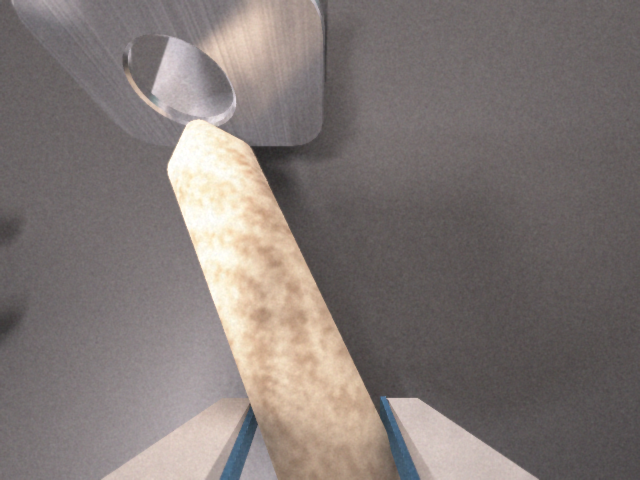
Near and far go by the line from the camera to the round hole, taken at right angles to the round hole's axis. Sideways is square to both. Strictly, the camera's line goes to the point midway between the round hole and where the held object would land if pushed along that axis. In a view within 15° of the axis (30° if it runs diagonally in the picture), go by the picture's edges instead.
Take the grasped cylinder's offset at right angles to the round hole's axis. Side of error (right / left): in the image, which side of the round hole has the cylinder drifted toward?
Right

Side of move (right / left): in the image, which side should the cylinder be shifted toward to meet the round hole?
Left

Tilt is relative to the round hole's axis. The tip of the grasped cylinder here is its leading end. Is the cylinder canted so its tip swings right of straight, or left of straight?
Left

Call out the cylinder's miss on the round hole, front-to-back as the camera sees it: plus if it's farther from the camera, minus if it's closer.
+9.5 mm

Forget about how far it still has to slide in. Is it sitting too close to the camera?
No
